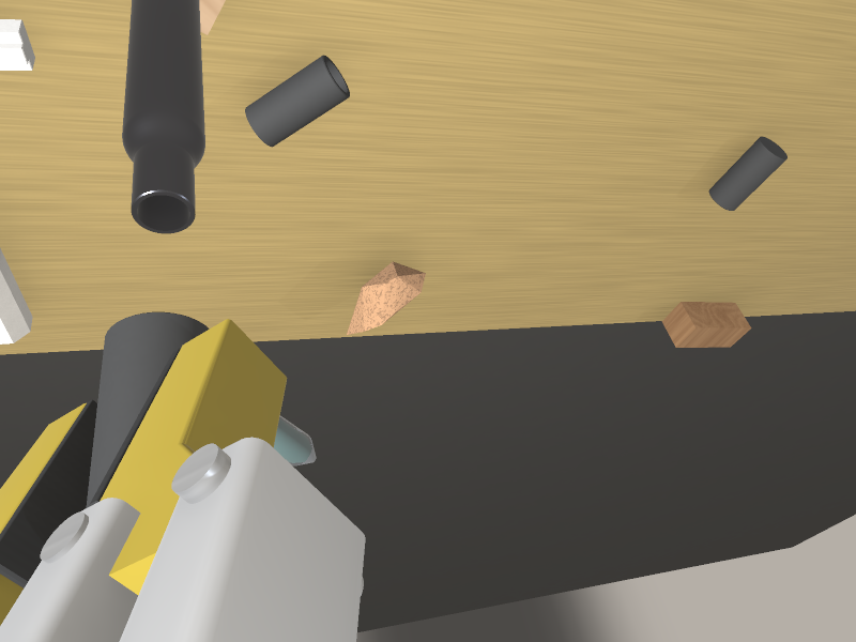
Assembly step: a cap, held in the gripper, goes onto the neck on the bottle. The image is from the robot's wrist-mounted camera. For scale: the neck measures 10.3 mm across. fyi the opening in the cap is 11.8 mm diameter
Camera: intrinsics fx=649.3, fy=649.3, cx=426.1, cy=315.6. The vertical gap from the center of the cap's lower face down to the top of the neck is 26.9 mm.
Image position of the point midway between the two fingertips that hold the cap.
(164, 403)

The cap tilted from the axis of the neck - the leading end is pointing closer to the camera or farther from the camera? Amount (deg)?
2° closer

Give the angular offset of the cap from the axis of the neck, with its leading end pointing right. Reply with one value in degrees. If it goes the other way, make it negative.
2

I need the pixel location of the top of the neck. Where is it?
(163, 213)

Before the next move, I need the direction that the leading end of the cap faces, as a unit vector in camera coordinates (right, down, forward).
[-0.18, -0.81, 0.56]

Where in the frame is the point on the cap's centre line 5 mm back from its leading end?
(160, 369)

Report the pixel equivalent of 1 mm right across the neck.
6.3

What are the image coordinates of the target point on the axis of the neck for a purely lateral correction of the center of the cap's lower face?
(162, 340)

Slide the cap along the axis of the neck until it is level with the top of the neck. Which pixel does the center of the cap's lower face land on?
(163, 213)
